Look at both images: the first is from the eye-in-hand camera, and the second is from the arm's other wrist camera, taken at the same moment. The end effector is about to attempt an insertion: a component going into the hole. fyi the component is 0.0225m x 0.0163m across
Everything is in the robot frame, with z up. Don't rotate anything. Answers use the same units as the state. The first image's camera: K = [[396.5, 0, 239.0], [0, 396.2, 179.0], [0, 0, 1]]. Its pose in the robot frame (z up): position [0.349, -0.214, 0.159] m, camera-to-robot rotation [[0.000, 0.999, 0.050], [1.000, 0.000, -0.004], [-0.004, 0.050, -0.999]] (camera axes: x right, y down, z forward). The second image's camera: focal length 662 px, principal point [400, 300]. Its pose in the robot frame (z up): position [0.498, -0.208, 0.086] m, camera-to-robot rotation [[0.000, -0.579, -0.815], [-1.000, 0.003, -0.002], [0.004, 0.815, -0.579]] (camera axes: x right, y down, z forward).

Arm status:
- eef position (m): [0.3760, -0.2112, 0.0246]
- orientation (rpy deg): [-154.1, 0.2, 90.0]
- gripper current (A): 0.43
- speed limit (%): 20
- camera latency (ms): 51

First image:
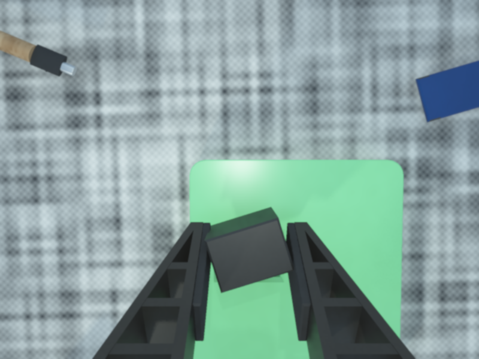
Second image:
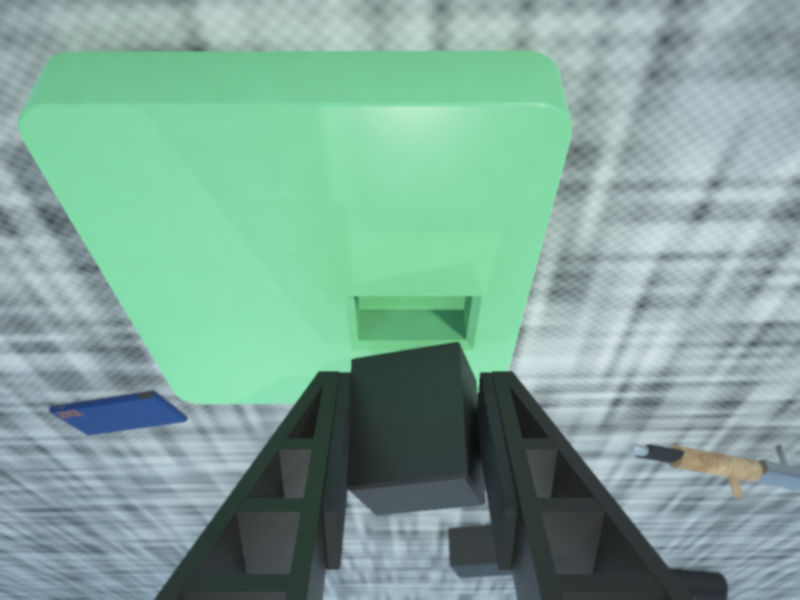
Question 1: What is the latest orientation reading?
[-154.1, 0.2, 90.0]
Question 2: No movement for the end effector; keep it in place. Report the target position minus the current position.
[0.0000, 0.0000, 0.0000]
